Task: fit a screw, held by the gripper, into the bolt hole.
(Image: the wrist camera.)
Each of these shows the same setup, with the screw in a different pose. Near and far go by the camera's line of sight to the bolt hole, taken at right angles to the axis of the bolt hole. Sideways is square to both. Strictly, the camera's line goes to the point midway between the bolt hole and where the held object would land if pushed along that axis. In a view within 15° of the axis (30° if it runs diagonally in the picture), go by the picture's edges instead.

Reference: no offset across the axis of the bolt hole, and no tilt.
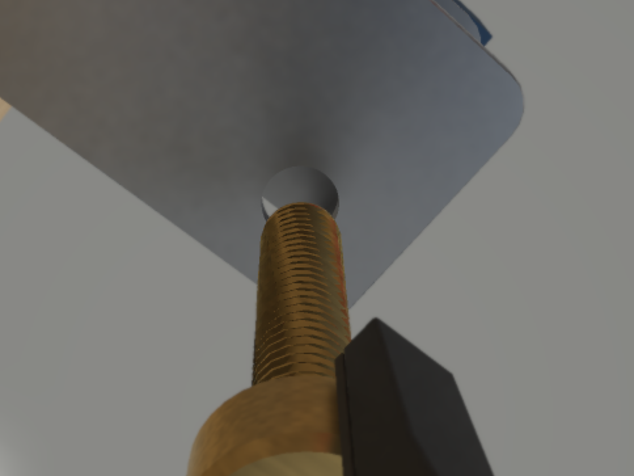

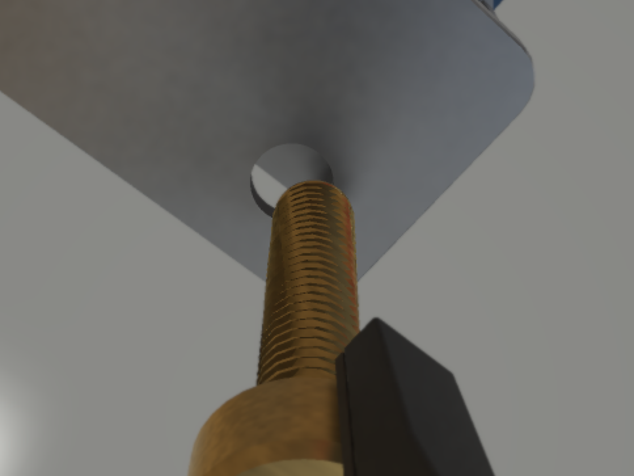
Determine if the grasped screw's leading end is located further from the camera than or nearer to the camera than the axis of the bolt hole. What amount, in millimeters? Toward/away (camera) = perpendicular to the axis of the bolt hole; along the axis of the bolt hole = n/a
further, 3.4 mm
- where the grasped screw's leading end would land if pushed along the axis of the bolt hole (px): [313, 201]

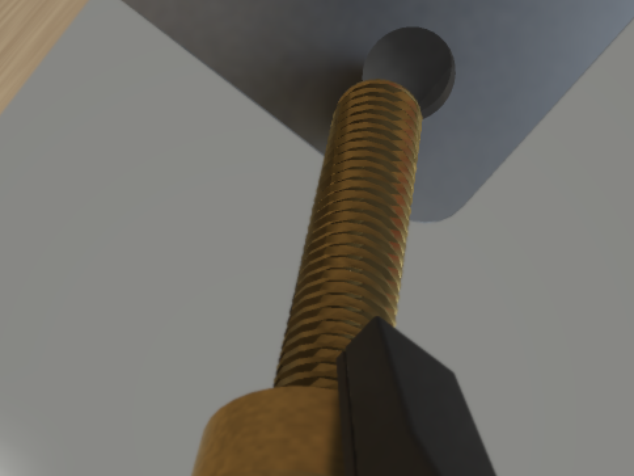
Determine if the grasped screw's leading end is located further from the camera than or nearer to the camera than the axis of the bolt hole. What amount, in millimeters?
further, 3.9 mm
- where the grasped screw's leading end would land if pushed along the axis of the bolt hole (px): [377, 111]

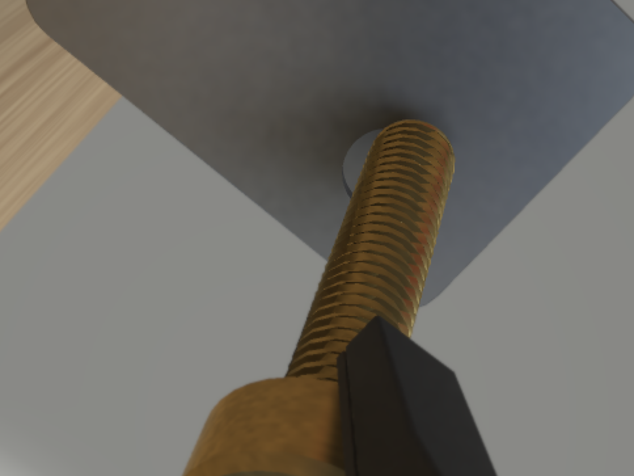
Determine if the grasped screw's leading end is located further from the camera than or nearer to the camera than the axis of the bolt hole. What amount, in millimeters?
nearer, 3.2 mm
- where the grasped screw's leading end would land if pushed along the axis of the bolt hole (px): [412, 152]
